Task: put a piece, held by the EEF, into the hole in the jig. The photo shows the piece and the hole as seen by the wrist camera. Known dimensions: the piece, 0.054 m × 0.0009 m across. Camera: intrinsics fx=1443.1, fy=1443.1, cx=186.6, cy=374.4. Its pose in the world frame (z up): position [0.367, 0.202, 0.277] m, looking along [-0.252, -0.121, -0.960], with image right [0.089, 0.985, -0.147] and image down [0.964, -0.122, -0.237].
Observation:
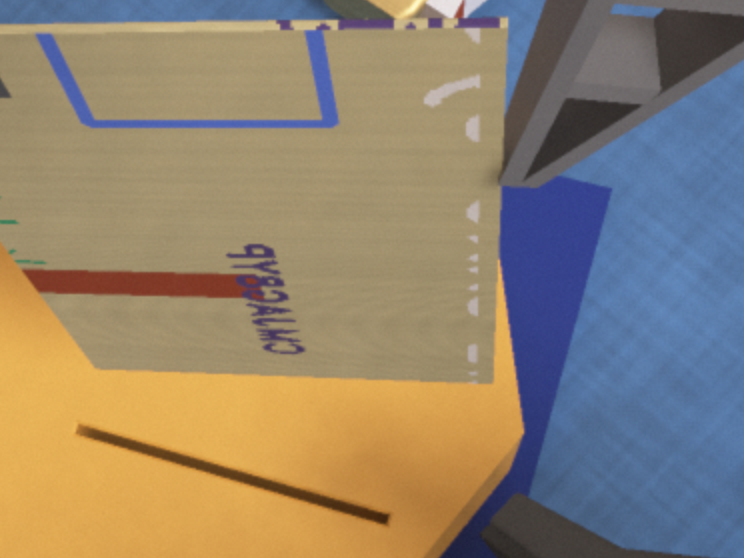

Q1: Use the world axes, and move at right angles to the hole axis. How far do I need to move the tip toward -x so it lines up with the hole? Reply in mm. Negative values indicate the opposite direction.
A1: -3.7
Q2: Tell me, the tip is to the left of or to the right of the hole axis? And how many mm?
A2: 14.0 mm right
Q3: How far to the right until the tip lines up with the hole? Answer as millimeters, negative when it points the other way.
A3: -14.0
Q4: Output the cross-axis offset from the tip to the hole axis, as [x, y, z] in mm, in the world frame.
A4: [3.7, -14.4, 0.0]
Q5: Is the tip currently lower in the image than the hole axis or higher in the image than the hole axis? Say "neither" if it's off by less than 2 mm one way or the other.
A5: higher
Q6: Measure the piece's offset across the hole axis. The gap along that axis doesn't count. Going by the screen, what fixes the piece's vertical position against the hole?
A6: Bring it lower
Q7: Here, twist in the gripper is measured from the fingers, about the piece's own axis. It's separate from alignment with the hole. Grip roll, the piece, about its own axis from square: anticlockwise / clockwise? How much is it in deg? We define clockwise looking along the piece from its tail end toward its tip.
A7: 1° clockwise
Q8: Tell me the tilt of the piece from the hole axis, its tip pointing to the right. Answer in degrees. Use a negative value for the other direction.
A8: 2
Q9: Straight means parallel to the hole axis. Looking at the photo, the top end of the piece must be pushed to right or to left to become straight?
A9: right
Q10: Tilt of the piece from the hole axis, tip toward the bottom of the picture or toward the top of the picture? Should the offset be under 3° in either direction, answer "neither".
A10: down
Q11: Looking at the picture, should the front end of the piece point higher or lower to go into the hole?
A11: higher
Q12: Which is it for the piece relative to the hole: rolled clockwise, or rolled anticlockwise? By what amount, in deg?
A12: 13° anticlockwise
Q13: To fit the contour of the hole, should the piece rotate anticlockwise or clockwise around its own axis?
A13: clockwise
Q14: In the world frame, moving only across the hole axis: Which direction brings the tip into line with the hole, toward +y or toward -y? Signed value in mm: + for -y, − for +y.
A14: 14.4
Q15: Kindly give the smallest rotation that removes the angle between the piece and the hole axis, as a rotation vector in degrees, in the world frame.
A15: [-2, 5, 0]
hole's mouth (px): (228, 472)
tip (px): (289, 373)
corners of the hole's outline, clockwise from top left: (80, 423), (386, 513), (383, 524), (76, 434)
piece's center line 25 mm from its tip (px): (264, 306)
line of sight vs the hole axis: 12°
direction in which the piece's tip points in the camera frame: [0.18, 0.32, 0.93]
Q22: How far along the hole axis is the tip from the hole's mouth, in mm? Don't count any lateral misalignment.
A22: Can't tell exactly from nearly end-on: probably 36 to 61 mm. A look from the side would help.
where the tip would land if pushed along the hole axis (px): (311, 440)
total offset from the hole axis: 14.8 mm
